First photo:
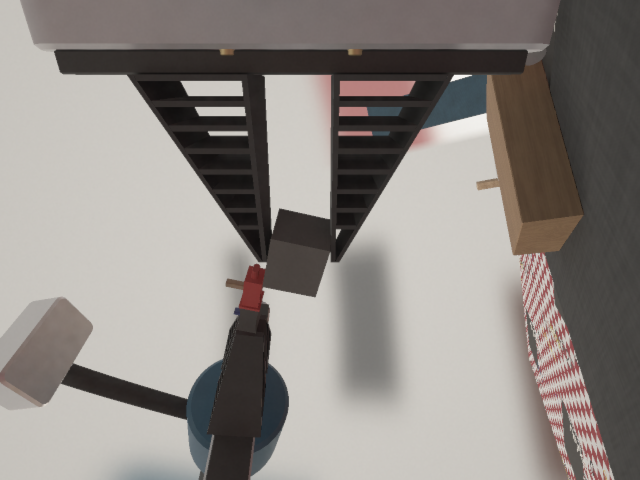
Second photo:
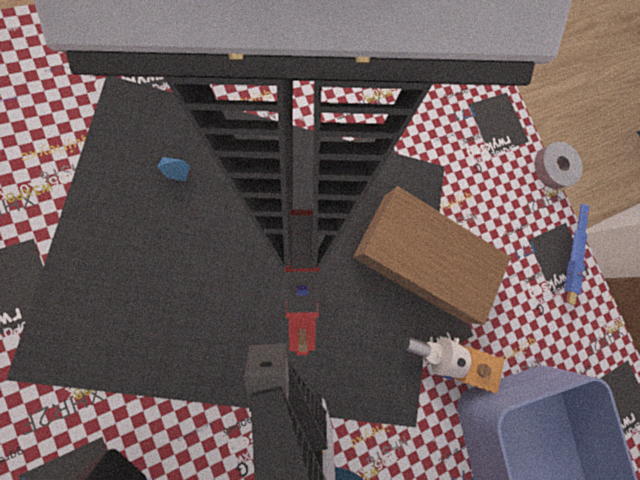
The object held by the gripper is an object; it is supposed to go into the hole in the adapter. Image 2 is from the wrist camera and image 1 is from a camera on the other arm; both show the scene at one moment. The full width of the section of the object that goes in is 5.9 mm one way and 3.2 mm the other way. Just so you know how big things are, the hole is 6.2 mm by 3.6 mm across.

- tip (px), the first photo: x=256, y=267
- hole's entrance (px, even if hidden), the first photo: x=280, y=274
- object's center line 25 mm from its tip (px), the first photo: x=251, y=301
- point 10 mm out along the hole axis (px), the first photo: x=276, y=291
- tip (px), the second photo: x=302, y=352
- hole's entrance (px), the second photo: x=266, y=363
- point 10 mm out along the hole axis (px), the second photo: x=264, y=347
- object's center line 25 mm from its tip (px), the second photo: x=302, y=303
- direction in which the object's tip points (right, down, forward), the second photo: [-0.02, 0.91, 0.41]
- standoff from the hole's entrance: 16.3 mm
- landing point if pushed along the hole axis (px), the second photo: x=303, y=380
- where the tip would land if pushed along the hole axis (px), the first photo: x=260, y=241
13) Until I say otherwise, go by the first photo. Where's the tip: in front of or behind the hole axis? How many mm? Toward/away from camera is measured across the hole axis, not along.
behind, 18.1 mm
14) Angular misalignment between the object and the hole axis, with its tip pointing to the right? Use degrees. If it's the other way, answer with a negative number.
-0.2
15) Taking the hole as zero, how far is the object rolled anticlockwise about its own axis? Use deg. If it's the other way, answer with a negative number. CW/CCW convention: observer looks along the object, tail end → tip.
0.5
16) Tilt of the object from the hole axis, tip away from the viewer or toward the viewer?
toward
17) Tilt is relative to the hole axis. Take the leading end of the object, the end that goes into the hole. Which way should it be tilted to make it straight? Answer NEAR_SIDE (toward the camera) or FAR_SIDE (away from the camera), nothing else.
FAR_SIDE
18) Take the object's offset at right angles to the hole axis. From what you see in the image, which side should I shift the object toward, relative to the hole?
The right
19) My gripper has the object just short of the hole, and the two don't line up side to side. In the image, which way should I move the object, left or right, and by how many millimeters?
Right, 10.6 mm
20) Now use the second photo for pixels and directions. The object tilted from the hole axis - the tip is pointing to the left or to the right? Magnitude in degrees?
left, 2.1°
